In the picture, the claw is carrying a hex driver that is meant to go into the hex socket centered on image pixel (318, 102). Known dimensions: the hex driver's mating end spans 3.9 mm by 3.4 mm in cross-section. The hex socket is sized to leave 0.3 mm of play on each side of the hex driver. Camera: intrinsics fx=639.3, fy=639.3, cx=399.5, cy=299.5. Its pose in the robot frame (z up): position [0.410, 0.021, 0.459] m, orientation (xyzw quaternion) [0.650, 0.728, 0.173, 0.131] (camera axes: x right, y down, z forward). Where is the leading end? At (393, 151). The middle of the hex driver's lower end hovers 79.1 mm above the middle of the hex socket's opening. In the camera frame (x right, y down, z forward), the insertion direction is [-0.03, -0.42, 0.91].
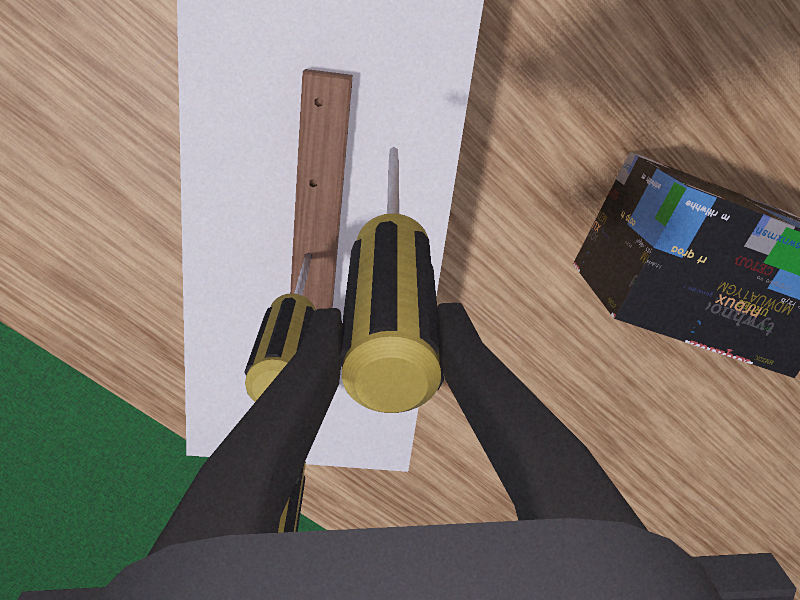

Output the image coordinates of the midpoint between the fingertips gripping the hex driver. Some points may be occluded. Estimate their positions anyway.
(389, 325)
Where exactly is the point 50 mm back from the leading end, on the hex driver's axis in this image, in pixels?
(393, 206)
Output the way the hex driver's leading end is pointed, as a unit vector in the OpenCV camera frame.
[0.00, -0.55, 0.83]
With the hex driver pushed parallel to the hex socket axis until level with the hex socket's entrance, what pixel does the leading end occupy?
(389, 117)
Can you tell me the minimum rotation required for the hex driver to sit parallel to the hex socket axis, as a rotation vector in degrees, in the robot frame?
[-1, -9, 0]
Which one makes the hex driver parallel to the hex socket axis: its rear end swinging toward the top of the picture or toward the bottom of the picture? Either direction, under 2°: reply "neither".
Up
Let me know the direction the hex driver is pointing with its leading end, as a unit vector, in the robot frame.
[-0.15, 0.01, -0.99]
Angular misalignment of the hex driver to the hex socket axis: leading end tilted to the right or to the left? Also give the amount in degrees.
Right, 2°
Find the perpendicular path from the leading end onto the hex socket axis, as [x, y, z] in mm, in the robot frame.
[-3.4, -35.6, 0.0]
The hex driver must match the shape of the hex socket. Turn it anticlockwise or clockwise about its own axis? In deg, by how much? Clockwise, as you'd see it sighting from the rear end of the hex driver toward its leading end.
Can't tell exactly from this view: somewhere between 27° clockwise and 3° anticlockwise. I'd look again from closer, or from another side.
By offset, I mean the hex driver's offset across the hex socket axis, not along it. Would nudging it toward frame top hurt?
No
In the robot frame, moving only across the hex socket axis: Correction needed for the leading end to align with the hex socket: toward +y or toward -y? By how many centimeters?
-y, 3.56 cm
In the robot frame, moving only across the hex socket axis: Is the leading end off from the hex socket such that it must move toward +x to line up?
No
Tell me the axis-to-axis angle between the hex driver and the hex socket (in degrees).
9°
